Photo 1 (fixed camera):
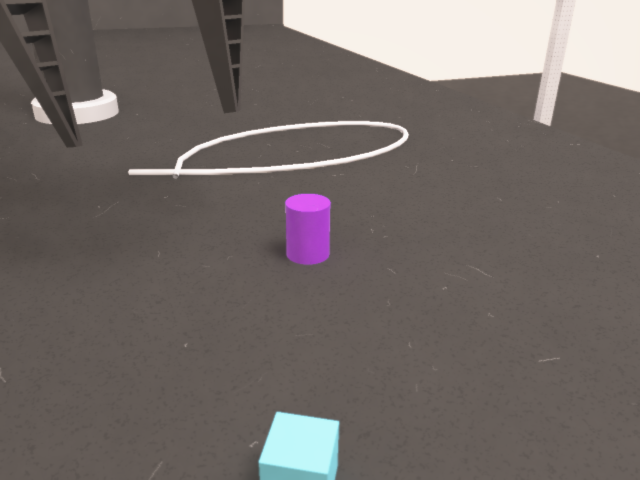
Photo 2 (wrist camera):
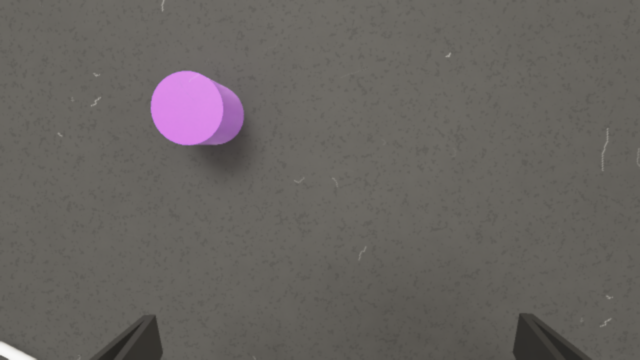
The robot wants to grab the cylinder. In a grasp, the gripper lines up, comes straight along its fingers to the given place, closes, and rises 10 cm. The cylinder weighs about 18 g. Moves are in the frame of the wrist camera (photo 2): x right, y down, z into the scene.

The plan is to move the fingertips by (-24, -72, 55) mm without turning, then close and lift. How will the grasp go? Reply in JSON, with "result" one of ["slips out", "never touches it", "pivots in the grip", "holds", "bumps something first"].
{"result": "holds"}

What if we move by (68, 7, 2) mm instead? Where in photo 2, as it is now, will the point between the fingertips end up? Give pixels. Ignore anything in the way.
(576, 355)
